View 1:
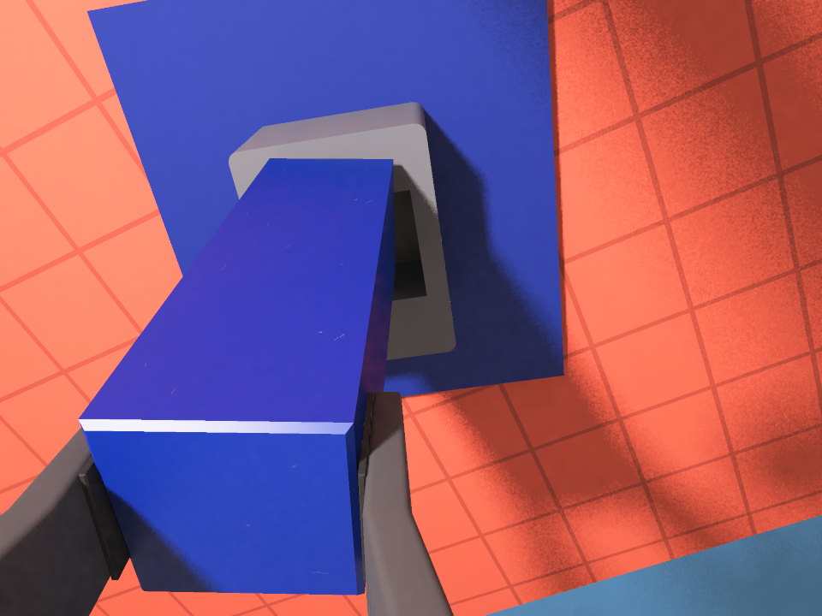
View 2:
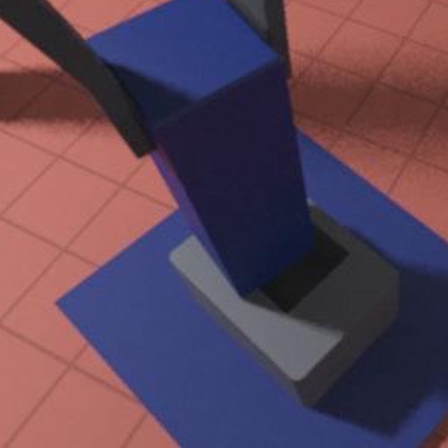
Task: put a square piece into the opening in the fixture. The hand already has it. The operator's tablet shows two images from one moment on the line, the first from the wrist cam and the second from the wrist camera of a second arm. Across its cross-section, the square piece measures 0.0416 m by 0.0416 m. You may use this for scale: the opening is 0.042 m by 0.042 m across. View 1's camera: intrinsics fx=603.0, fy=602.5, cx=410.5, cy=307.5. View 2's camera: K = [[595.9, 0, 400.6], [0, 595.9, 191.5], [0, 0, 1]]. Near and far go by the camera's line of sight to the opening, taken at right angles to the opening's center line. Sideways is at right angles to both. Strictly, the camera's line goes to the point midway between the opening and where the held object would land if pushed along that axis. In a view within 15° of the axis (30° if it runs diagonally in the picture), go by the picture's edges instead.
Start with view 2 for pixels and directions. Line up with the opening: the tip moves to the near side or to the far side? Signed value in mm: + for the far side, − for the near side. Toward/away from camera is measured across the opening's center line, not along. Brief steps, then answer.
View 2: tip at (255, 243), opening at (289, 256)
View 1: tip at (335, 215), opening at (362, 253)
Let g be the gap along the axis, d the offset away from view 2's camera, and s the offset to the right in view 2
s ≈ -13.1 mm
In view 2 it looks 10.7 mm out along the axis: 0.48 g + 0.87 d + 0.04 s = 10.7
In view 1 it looks -11.5 mm out along the axis: 0.38 g - 0.92 d + 0.11 s = -11.5
Solving: g = 2.0 mm, d = 11.8 mm
Answer: -11.8
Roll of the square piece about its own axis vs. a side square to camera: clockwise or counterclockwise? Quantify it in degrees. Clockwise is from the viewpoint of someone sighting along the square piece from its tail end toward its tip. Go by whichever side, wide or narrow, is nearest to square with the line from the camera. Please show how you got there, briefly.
Across its tip, its midline runs from (219, 266) to (289, 220)
Square to the camera, that would run from (215, 257) to (294, 228)
So it's rolled about 15° counterclockwise
Answer: 15° counterclockwise
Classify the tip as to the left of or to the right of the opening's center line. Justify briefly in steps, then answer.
Tip at (255, 243), opening at (289, 256)
Gap along the axis ≈ 1.8 mm
Pushed straight in, it lands at (256, 244)
Its miss has a component of 28.0 px left
Scale that way ≈ 2.13 px/mm
Offset = 28.0 / 2.13 = 13.1 mm
Answer: left
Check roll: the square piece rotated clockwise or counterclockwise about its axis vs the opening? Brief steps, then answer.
Across its tip, its midline runs from (219, 266) to (289, 220)
Matched to the opening, that would run from (223, 270) to (285, 216)
So it's rolled about 9° clockwise
Answer: clockwise
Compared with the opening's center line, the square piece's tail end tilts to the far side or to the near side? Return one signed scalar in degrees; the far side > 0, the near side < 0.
-4
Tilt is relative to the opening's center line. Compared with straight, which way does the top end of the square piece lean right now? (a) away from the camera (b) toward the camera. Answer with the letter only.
b
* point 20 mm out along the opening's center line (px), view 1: (358, 275)
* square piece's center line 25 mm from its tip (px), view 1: (325, 245)
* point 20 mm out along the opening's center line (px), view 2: (283, 235)
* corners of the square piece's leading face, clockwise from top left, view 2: (198, 236), (267, 193), (312, 249), (242, 297)
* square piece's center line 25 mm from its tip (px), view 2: (246, 218)
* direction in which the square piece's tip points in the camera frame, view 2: [-0.05, 0.50, 0.86]
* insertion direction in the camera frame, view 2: [-0.03, 0.56, 0.83]
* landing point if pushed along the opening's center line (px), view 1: (336, 213)
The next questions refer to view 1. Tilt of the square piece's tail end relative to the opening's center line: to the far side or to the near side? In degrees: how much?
4° to the far side
